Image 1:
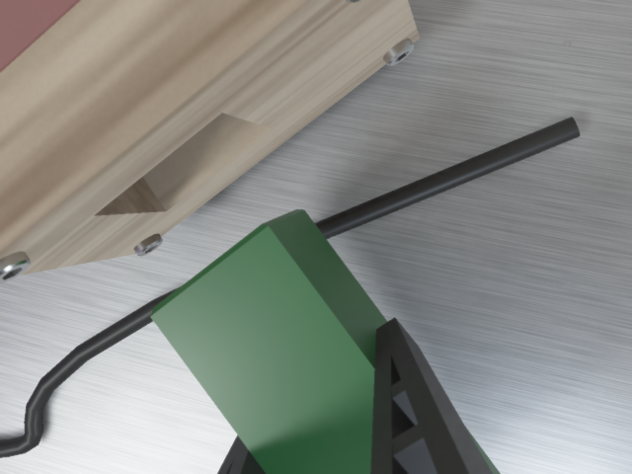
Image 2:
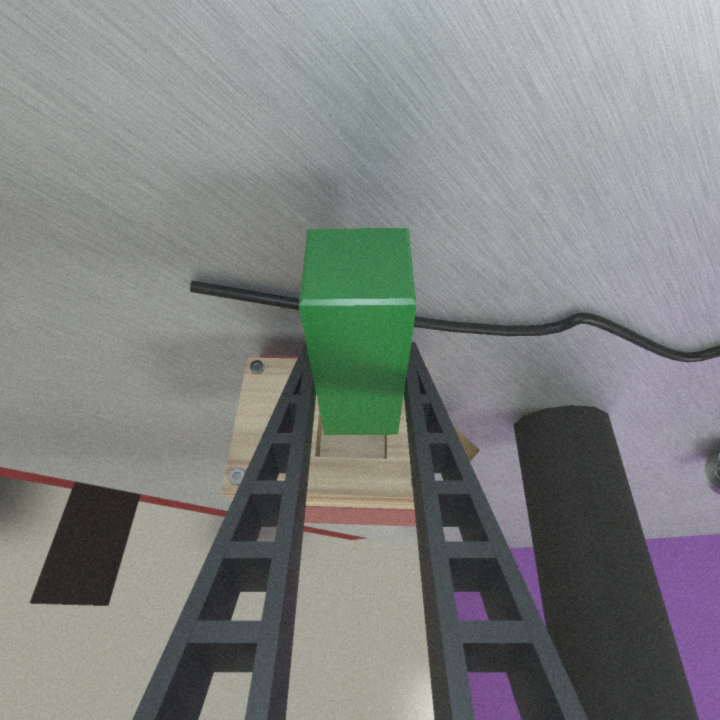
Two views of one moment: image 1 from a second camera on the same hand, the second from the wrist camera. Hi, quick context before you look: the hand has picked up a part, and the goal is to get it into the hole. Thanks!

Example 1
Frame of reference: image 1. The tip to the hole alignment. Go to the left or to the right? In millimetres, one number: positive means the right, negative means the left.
3

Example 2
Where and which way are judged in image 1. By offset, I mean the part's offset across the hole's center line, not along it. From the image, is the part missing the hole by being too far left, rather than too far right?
Yes

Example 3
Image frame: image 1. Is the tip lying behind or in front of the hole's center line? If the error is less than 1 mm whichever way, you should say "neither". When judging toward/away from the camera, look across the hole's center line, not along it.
behind

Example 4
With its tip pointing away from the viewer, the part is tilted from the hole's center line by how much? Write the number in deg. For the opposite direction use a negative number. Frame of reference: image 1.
-3

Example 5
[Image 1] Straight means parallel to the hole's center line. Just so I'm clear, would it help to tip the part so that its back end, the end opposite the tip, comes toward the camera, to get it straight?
Yes

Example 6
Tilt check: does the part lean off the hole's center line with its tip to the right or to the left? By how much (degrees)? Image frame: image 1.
2 degrees left

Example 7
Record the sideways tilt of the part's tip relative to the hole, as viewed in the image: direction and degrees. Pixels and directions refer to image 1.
Left, 2°
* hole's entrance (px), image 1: (190, 168)
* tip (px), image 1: (230, 254)
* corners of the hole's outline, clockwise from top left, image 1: (93, 216), (222, 112), (272, 128), (166, 211)
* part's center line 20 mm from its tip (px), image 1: (293, 340)
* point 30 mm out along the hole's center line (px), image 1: (281, 301)
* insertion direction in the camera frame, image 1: [-0.57, -0.82, 0.07]
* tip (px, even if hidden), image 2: (361, 403)
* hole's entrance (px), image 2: (352, 424)
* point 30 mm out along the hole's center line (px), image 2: (351, 392)
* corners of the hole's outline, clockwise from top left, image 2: (320, 392), (386, 394), (386, 458), (314, 456)
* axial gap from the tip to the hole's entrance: 17 mm
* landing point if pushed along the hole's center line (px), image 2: (361, 421)
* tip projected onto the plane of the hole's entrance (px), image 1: (179, 180)

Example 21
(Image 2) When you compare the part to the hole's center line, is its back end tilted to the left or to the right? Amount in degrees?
1 degree left
